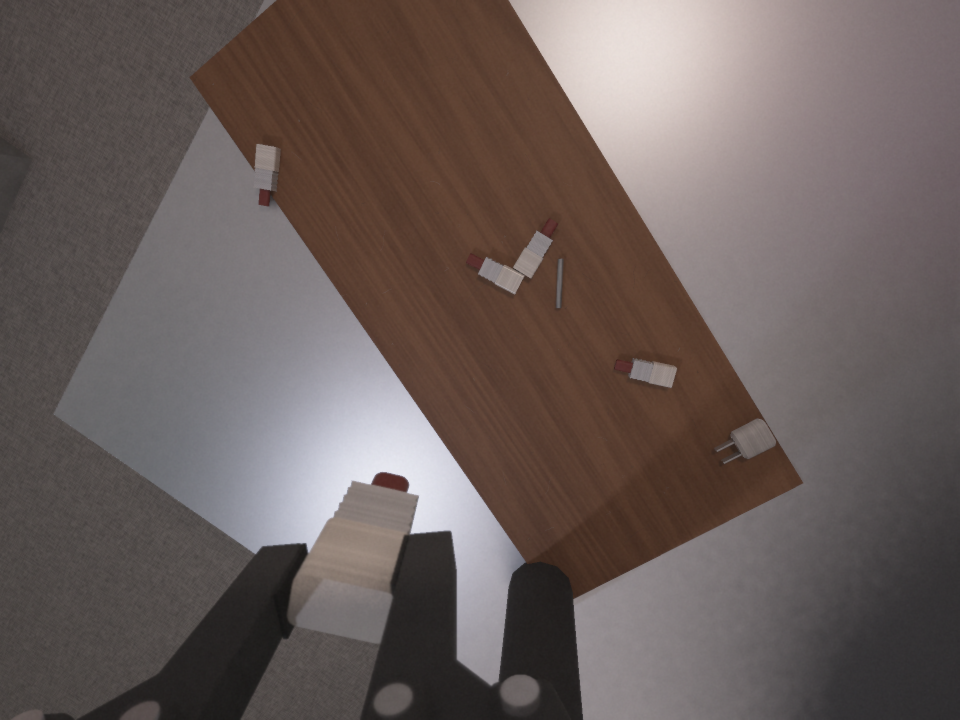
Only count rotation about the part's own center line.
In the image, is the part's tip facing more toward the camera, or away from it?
away

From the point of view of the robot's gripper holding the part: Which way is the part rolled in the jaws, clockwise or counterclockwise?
clockwise
